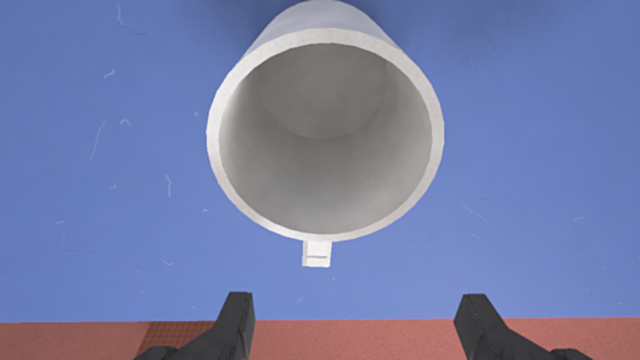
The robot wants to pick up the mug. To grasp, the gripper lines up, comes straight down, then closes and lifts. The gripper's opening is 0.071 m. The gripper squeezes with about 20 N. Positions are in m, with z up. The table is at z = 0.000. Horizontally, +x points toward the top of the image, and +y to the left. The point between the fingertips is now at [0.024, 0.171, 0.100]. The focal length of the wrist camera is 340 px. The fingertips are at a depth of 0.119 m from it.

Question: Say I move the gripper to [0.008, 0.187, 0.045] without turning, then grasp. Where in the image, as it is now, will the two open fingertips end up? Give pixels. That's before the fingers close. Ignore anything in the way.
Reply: [244, 234] and [383, 235]

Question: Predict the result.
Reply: It's held firmly, and lifts cleanly.

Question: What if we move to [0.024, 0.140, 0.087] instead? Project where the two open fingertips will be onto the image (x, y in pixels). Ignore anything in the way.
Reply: [342, 276] and [527, 278]

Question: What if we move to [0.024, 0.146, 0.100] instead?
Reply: [327, 306] and [530, 307]

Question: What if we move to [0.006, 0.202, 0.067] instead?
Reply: [203, 269] and [358, 271]

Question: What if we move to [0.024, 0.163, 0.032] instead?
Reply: [292, 194] and [428, 196]
